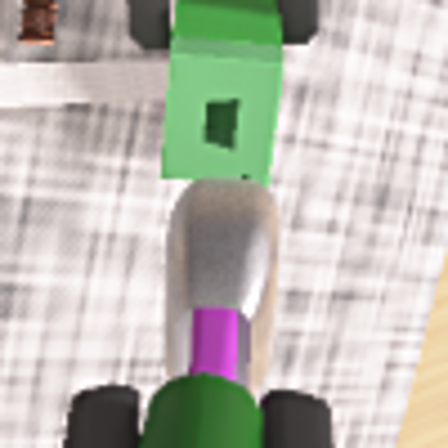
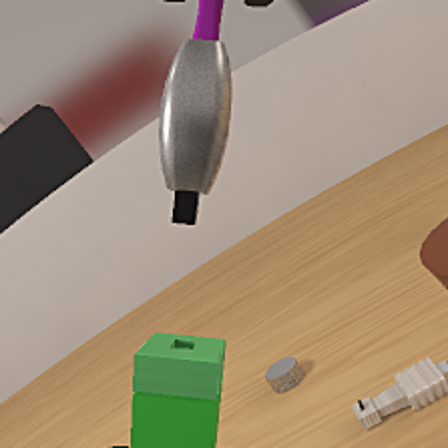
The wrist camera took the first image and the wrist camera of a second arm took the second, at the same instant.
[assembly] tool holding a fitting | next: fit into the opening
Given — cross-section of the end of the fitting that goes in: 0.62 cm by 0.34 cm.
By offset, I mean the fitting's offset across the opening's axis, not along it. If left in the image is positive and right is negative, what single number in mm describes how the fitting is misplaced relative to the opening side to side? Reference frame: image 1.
-1 mm
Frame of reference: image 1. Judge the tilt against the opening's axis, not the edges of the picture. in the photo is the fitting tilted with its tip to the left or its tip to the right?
right
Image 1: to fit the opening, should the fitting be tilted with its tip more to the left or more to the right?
left
